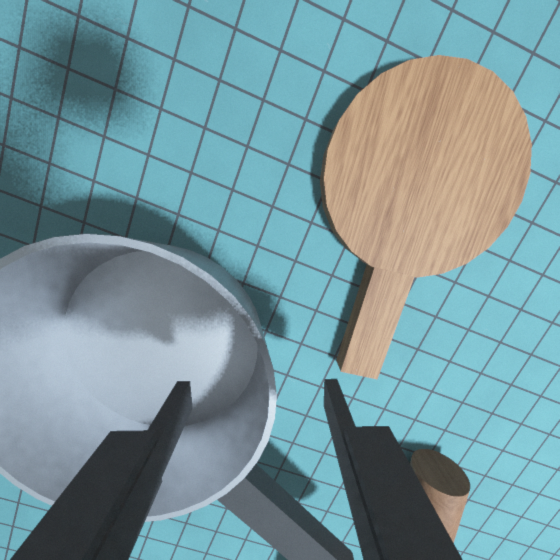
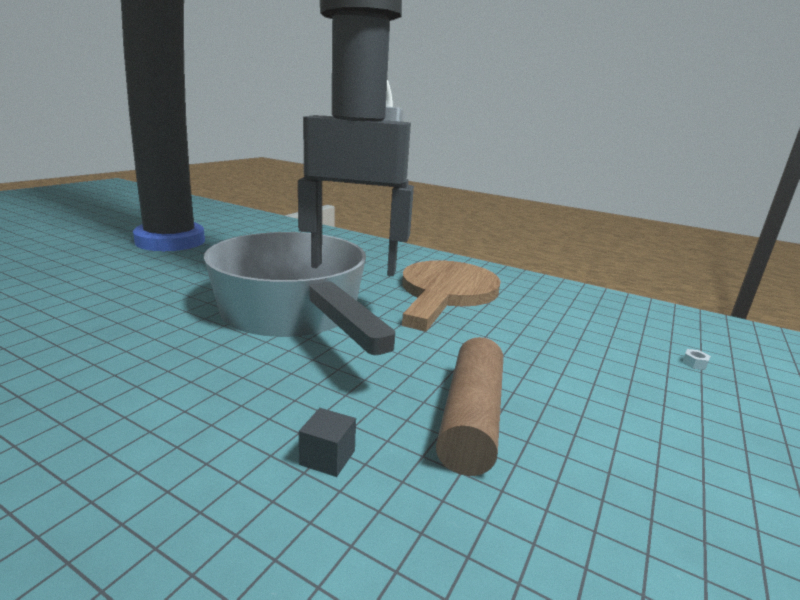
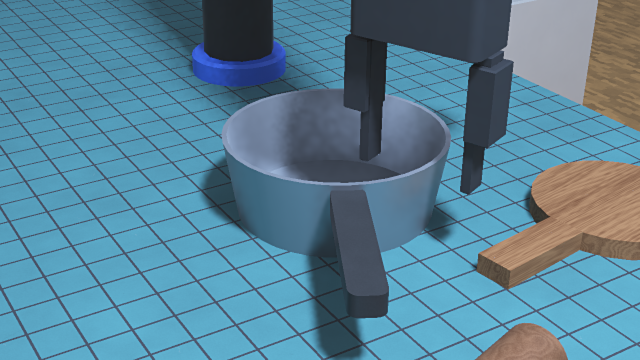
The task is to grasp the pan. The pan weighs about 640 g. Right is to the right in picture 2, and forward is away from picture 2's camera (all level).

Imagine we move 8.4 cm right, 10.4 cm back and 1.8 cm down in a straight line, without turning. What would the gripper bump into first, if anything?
The pan
